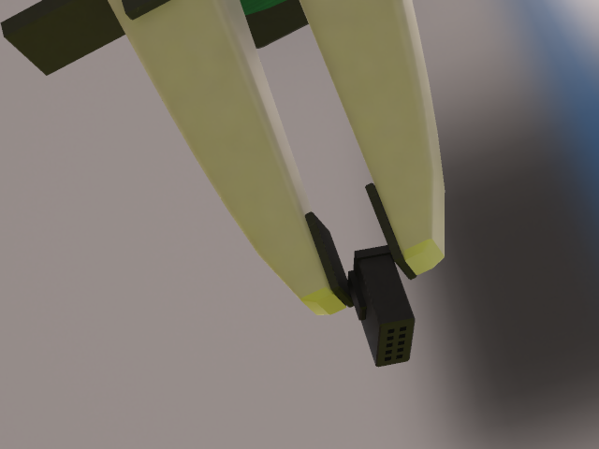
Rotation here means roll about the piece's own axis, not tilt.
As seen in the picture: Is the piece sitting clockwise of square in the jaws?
Yes
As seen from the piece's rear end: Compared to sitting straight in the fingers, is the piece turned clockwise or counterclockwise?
Counterclockwise
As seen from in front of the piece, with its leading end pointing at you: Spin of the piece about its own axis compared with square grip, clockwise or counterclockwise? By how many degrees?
Clockwise, 25°
